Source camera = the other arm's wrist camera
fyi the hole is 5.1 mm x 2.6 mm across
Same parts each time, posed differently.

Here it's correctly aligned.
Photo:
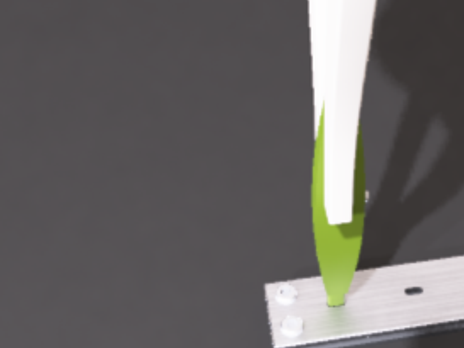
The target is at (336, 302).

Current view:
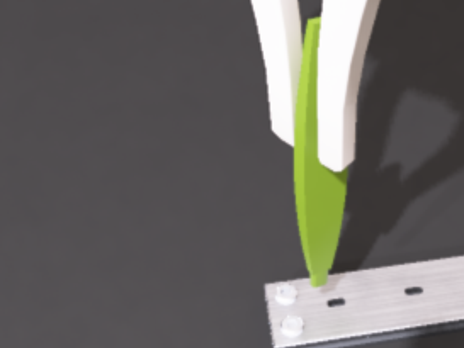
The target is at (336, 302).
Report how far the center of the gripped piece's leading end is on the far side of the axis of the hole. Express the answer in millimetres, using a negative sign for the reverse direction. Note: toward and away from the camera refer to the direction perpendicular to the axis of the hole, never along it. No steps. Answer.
-0.2
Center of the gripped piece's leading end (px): (319, 283)
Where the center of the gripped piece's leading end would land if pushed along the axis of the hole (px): (319, 303)
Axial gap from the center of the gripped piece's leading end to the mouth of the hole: 8.8 mm

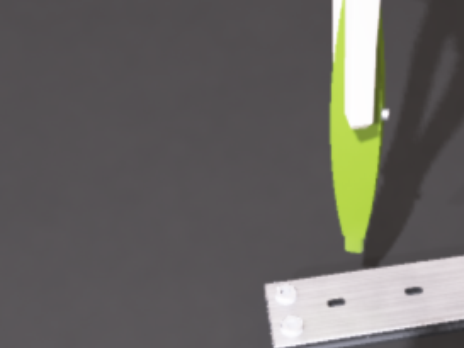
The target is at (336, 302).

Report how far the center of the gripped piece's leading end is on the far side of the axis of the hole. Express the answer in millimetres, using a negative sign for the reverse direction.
7.1
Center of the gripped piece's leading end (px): (354, 249)
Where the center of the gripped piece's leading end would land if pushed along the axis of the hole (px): (352, 282)
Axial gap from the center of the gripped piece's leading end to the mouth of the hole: 14.0 mm

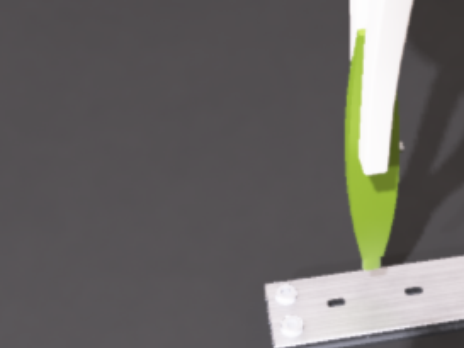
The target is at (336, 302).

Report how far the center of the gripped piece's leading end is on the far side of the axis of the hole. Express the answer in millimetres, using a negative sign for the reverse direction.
5.8
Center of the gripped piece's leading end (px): (371, 266)
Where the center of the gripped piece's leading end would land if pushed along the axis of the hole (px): (369, 287)
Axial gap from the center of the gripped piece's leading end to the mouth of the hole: 9.1 mm

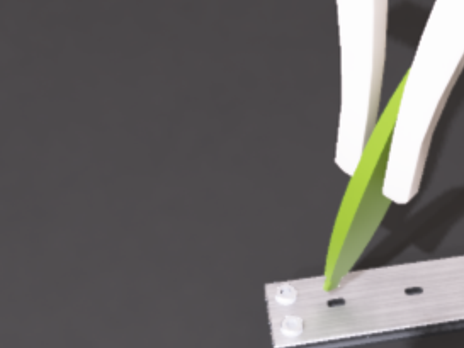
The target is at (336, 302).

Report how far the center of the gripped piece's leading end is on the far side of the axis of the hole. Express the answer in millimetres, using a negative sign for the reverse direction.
2.2
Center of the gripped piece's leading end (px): (330, 286)
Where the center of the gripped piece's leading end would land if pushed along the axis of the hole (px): (330, 295)
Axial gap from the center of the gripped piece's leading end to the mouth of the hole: 4.1 mm

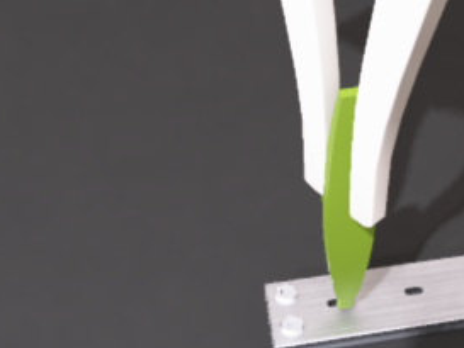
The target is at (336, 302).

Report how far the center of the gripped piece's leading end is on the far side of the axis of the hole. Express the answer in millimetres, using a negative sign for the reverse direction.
-2.3
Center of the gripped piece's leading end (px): (345, 305)
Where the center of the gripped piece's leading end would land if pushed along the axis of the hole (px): (345, 309)
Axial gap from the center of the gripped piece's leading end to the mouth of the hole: 2.0 mm
